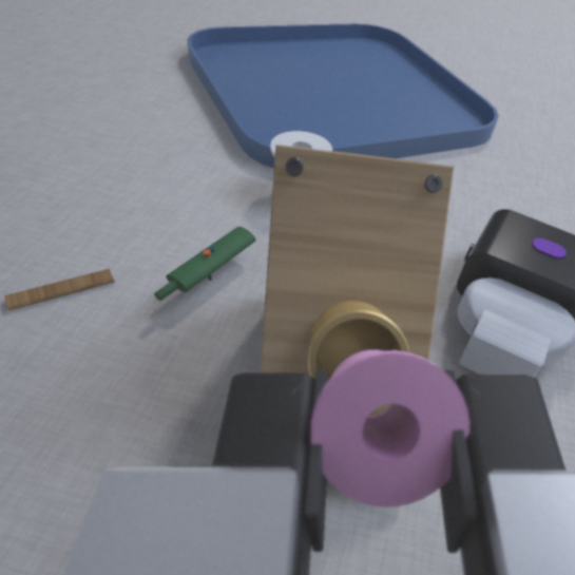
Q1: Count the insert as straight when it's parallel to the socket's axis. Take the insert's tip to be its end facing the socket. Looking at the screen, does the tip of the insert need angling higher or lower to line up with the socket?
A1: Higher
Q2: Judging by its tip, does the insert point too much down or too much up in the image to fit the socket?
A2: down
